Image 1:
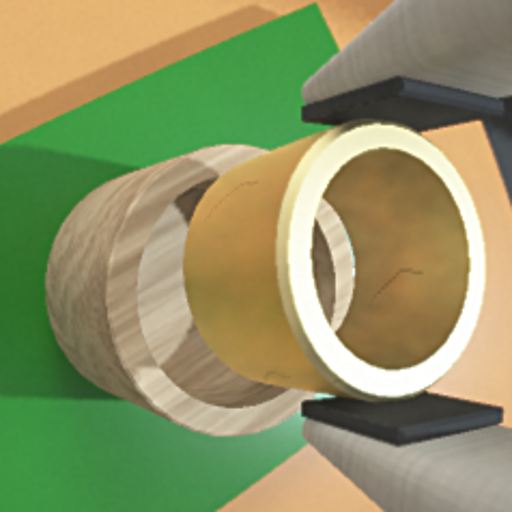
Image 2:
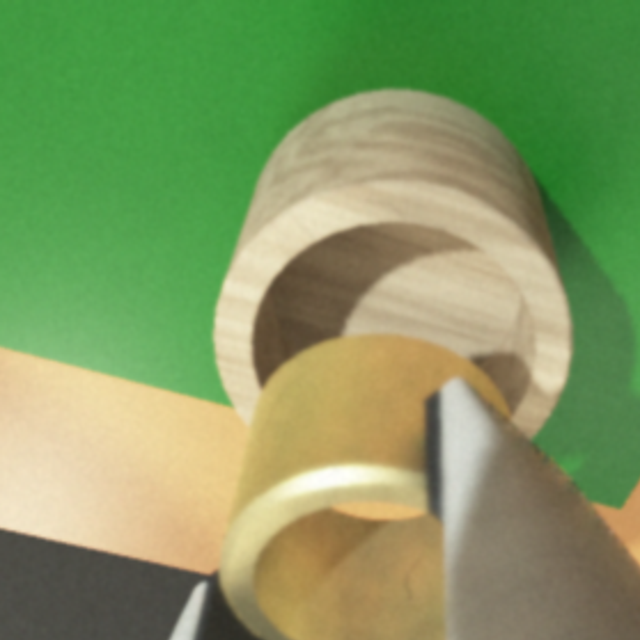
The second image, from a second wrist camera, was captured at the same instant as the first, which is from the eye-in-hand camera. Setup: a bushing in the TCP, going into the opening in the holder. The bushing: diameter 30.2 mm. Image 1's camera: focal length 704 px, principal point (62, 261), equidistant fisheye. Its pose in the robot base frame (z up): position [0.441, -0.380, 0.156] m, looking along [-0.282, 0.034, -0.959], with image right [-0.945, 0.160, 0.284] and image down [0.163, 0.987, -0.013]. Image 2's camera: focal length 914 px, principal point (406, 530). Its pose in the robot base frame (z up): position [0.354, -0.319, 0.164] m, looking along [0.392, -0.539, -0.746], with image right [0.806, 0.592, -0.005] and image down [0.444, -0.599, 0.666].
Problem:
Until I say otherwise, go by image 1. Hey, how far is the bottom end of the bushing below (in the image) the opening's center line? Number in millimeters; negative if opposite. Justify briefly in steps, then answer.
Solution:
Leading end at (285, 269), opening at (244, 291)
Gap along the axis ≈ 13.3 mm
Pushed straight in, it lands at (235, 269)
Its miss has a component of 21.5 px toward the top of the picture
Scale that way ≈ 6.76 px/mm
Offset = 21.5 / 6.76 = 3.2 mm
So: -3.2
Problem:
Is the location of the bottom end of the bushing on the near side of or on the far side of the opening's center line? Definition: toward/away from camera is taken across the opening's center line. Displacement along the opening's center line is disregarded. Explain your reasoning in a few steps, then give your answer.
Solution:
Image 1: leading end at (285, 269), opening at (244, 291)
Image 2: leading end at (382, 446), opening at (393, 359)
Let g be the gap along the axis, d the offset away from image 1's camera, and s the offset downward in image 1
s ≈ -3.2 mm
In image 1 it looks 5.3 mm out along the axis: 0.52 g + 0.85 d + 0.02 s = 5.3
In image 2 it looks 9.9 mm out along the axis: 0.52 g - 0.61 d - 0.6 s = 9.9
Solving: g = 13.2 mm, d = -1.8 mm
So: near side
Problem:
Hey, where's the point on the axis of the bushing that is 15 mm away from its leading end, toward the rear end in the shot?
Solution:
(356, 262)
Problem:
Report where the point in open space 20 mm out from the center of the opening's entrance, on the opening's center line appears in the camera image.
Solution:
(326, 295)
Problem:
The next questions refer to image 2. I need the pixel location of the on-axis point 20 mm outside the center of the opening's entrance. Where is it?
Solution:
(390, 456)
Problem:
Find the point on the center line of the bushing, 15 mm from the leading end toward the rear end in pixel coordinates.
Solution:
(376, 538)
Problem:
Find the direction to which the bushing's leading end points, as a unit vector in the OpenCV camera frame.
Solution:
[0.02, -0.70, 0.71]
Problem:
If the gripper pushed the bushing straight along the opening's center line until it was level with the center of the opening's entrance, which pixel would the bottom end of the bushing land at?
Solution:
(385, 383)
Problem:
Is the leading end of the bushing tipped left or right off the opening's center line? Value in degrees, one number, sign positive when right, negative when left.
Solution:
1
